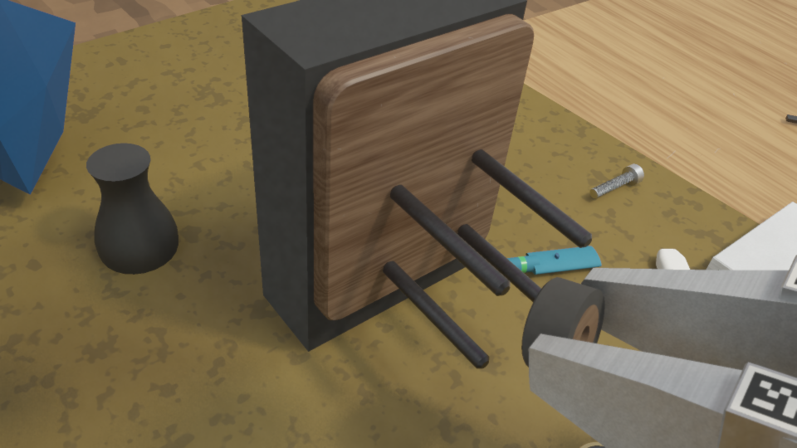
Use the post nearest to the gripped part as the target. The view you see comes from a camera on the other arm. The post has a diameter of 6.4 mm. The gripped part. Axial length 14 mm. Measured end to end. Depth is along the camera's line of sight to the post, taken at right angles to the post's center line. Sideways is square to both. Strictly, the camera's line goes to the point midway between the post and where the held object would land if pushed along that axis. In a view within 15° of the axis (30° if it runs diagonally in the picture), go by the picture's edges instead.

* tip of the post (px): (505, 290)
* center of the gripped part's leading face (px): (543, 321)
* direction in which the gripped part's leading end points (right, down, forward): [-0.80, -0.25, 0.55]
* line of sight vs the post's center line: 67°
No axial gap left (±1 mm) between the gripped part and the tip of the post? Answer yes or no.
no
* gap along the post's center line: 15 mm
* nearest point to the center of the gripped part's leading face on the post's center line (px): (539, 321)
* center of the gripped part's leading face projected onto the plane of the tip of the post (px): (509, 291)
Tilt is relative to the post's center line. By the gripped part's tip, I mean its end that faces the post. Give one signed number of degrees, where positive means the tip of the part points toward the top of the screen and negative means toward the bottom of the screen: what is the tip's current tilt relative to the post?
-22
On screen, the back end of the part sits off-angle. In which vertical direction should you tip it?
Down
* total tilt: 22°
